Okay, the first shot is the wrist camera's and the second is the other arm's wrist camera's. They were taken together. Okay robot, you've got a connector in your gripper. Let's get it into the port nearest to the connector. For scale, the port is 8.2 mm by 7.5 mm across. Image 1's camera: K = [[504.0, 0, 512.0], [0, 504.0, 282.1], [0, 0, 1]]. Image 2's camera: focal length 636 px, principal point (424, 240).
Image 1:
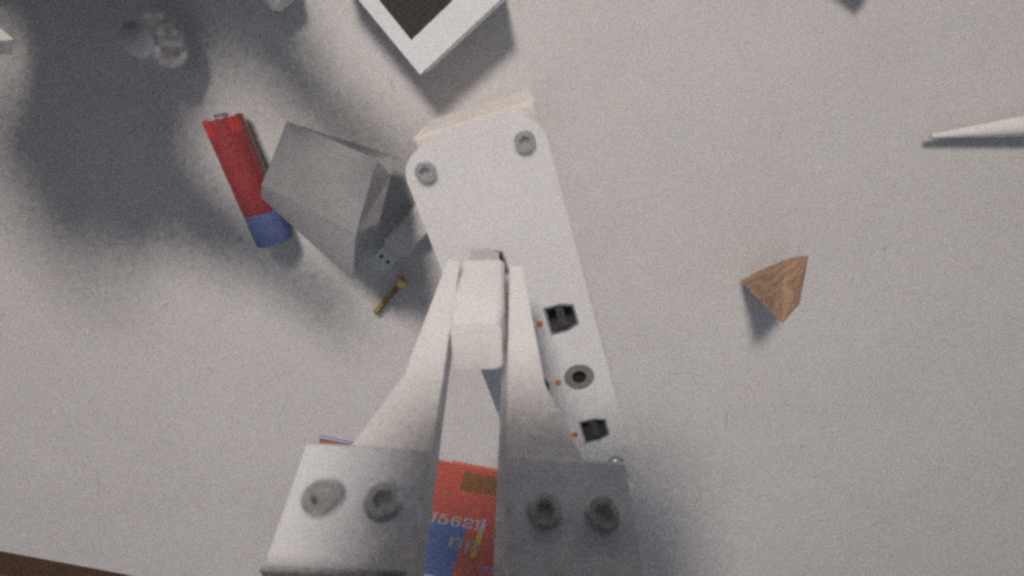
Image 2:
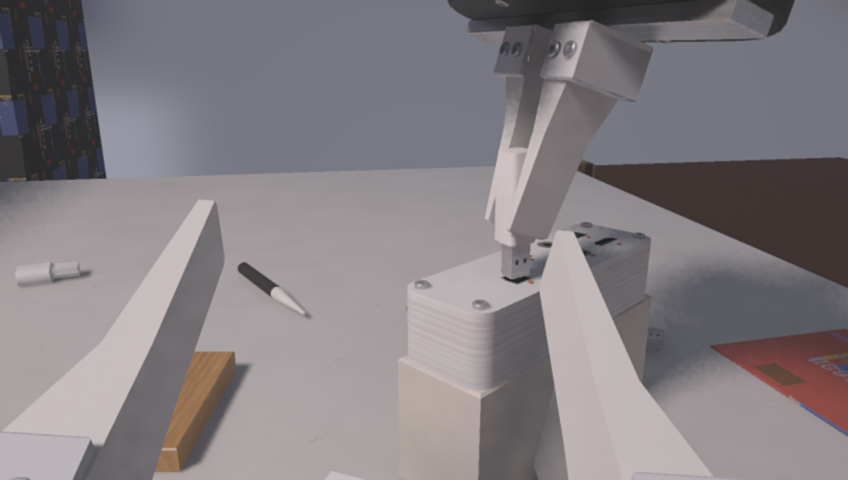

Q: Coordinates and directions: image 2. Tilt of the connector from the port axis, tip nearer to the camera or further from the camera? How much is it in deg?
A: further, 1 deg
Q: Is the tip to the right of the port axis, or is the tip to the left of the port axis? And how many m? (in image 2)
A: left, 0.0007 m
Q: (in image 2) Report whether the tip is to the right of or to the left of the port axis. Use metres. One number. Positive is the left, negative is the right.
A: 0.0007
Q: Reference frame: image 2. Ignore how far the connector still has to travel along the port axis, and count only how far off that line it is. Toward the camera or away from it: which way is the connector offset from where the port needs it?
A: Toward
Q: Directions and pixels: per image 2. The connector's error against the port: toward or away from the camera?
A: Toward
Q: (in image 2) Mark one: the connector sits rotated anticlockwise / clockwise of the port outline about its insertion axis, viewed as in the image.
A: clockwise
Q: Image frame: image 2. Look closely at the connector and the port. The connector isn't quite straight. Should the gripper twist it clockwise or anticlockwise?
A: anticlockwise
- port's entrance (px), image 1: (491, 266)
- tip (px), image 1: (485, 263)
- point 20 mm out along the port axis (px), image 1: (489, 299)
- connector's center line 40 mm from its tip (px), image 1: (477, 337)
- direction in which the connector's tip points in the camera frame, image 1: [-0.01, -0.39, 0.92]
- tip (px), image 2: (513, 274)
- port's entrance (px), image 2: (515, 278)
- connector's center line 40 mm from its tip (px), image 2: (517, 161)
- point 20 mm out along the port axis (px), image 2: (518, 224)
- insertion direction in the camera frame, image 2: [0.00, 0.96, 0.29]
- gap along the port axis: 0.0023 m
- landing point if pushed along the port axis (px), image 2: (513, 280)
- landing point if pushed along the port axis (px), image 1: (486, 259)
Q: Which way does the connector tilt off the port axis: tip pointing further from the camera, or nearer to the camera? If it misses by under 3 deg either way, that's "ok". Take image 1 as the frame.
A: ok
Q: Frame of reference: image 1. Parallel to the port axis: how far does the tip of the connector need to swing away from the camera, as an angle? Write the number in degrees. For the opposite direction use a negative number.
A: -1
